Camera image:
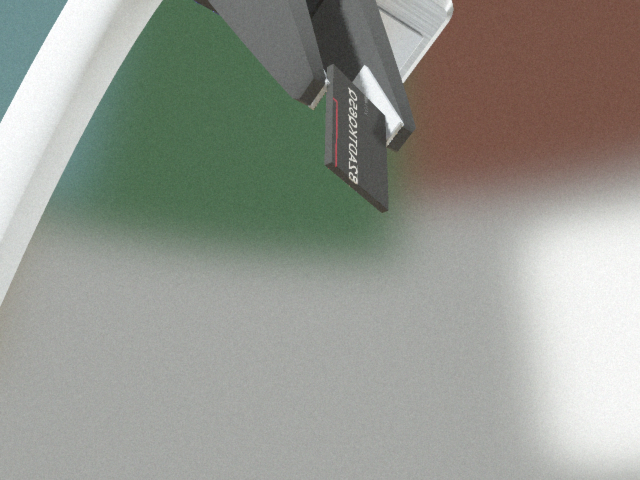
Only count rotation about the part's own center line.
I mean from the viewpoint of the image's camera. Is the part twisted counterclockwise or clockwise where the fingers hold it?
clockwise
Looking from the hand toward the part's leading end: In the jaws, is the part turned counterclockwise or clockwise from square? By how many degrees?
counterclockwise, 15.9°
